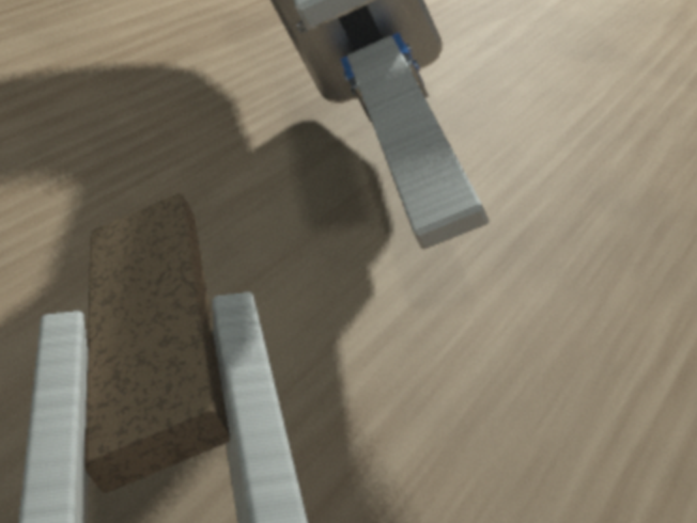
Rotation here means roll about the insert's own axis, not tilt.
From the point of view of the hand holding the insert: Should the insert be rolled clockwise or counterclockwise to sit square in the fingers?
Clockwise
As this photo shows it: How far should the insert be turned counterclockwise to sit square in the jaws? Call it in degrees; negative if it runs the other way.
-22
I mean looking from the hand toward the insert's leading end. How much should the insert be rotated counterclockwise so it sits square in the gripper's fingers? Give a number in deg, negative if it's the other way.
-22
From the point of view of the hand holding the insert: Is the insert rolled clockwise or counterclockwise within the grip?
Counterclockwise
